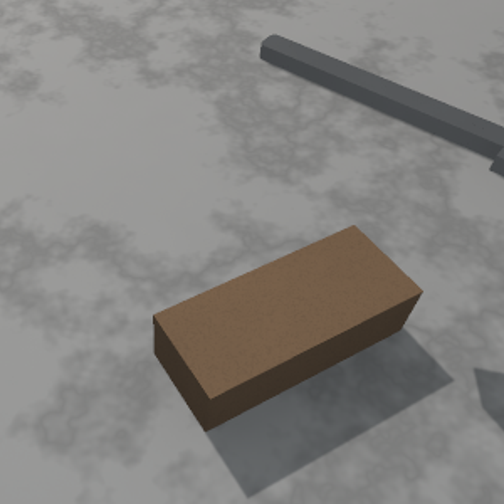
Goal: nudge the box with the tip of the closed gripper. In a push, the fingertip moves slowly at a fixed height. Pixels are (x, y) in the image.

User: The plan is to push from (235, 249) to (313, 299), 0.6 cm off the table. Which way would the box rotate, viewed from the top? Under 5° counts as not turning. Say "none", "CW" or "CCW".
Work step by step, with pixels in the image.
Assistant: In the image, it goes mostly right.
The center of mass is at (283, 323). Projected to the push's height, it's at (280, 332).
The push's line passes above the center of mass.
Pushing right, above the center of mass, turns it clockwise.
Answer: CW
